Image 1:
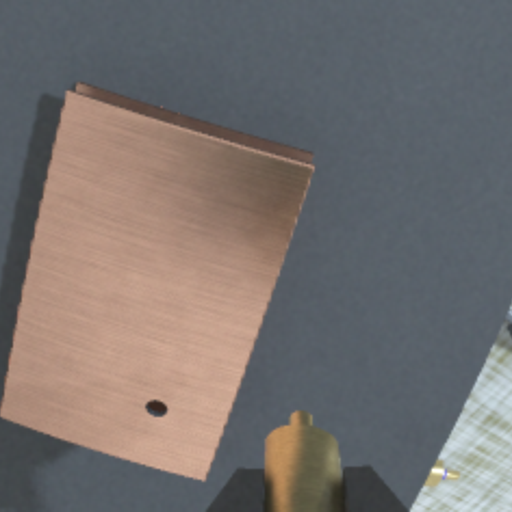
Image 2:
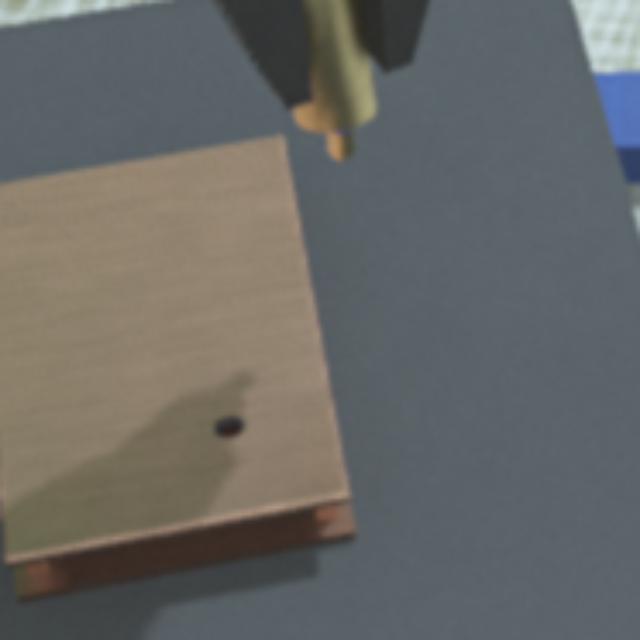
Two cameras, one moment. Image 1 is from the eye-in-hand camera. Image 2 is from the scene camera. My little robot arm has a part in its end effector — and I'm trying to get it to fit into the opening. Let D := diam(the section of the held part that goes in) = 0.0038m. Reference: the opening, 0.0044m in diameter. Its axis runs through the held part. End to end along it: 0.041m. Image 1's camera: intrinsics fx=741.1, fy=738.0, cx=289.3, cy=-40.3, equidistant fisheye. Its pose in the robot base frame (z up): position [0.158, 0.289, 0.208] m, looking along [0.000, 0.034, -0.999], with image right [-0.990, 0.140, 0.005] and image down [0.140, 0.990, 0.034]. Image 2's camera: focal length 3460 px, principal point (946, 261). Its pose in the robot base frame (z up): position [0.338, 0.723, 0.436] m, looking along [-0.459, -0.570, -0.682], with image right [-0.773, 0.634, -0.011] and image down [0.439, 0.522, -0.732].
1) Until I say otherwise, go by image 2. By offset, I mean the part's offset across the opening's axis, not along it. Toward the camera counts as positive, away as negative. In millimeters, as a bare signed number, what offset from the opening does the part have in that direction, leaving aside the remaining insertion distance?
-25.7
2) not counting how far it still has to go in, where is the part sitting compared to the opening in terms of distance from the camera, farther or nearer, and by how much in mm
farther, 25.7 mm
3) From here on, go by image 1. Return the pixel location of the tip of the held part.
(301, 418)
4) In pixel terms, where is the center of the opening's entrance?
(156, 408)
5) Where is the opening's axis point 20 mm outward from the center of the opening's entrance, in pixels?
(141, 466)
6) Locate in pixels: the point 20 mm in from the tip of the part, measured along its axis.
(304, 495)
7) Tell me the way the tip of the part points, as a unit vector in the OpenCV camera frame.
[-0.01, -0.03, 1.00]
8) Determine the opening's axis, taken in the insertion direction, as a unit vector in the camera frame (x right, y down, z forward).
[-0.01, -0.03, 1.00]
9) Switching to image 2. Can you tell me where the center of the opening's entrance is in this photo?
(229, 427)
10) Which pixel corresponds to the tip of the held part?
(342, 151)
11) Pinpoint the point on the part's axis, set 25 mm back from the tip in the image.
(320, 18)
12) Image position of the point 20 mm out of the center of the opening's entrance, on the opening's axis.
(208, 328)
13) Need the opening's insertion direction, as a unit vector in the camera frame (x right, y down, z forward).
[0.01, 0.73, 0.68]
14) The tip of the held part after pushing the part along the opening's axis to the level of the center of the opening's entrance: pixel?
(364, 280)
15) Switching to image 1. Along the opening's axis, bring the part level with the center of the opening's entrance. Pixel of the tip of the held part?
(298, 342)
